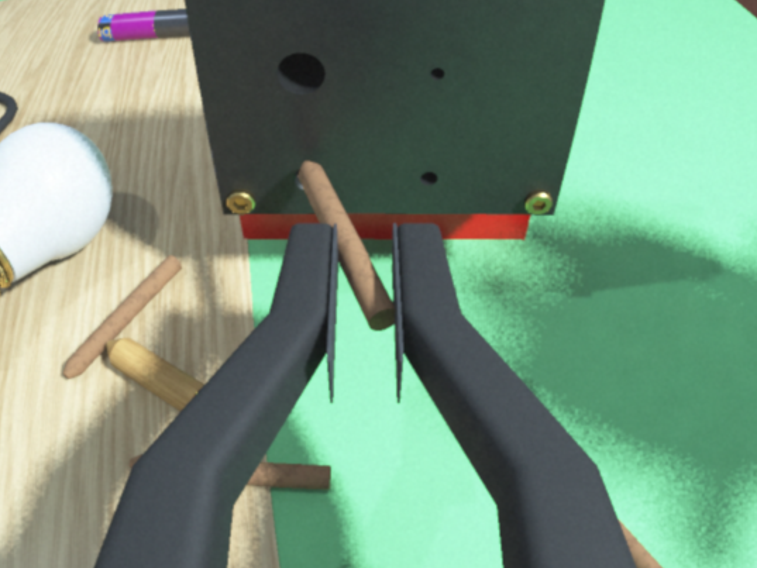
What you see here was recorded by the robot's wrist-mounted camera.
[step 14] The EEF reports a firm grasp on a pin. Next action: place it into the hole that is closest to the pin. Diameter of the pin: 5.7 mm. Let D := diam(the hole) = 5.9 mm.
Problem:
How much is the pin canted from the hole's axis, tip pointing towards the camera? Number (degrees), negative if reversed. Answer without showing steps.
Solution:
-5
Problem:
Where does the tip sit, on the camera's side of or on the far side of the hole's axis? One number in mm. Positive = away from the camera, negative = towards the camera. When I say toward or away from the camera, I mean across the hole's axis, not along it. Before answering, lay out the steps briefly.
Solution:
Tip at (306, 165), hole at (308, 178)
Gap along the axis ≈ 2.3 mm
Pushed straight in, it lands at (307, 159)
Its miss has a component of 19.2 px towards the camera
Scale that way ≈ 3.39 px/mm
Offset = 19.2 / 3.39 = 5.7 mm
Answer: -5.7
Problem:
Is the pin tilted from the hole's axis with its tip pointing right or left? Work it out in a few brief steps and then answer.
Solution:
Tip at (306, 165)
30 mm back along its center line: (350, 252)
If it were straight, that would be at (296, 262)
The difference has a component of 52.7 px right
At about 5.24 px/mm, that's 52.7 / 5.24 = 10.1 mm
Its rear end leans asin(10.1 / 30) = 20° that way, so its tip points left
Answer: left
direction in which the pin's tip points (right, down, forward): [-0.34, -0.67, 0.65]
